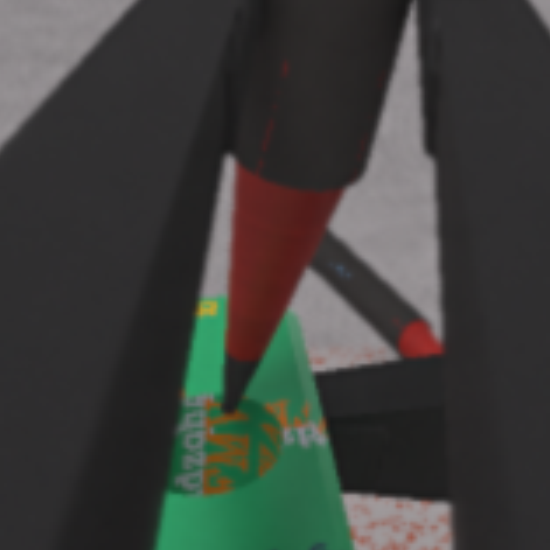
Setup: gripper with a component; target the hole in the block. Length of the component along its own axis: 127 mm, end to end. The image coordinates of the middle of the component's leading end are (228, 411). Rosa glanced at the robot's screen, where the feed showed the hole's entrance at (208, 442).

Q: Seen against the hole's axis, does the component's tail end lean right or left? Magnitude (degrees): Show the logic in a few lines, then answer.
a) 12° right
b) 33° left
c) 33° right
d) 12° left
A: Leading end at (228, 411)
30 mm back along its center line: (305, 122)
If it were straight, that would be at (236, 113)
The difference has a component of 68.4 px right
At about 11.1 px/mm, that's 68.4 / 11.1 = 6.2 mm
Its tail end leans asin(6.2 / 30) = 12° that way, so its leading end points left
Answer: a
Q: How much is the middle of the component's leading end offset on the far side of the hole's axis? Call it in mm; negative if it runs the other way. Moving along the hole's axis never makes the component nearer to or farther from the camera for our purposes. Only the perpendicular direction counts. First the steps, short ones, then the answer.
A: Leading end at (228, 411), hole at (208, 442)
Gap along the axis ≈ 0.3 mm
Pushed straight in, it lands at (228, 413)
Its miss has a component of 27.0 px to the far side
Scale that way ≈ 7.12 px/mm
Offset = 27.0 / 7.12 = 3.8 mm
Answer: 3.8
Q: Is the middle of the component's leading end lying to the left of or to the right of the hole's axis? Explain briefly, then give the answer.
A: Leading end at (228, 411), hole at (208, 442)
Gap along the axis ≈ 0.3 mm
Pushed straight in, it lands at (228, 413)
Its miss has a component of 19.2 px right
Scale that way ≈ 10.98 px/mm
Offset = 19.2 / 10.98 = 1.7 mm
Answer: right
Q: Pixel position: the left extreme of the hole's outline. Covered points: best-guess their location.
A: (130, 447)
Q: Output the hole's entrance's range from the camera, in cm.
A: 15.5 cm
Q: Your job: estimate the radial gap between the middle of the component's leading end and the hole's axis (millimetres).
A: 4.2
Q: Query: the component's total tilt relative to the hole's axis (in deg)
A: 12
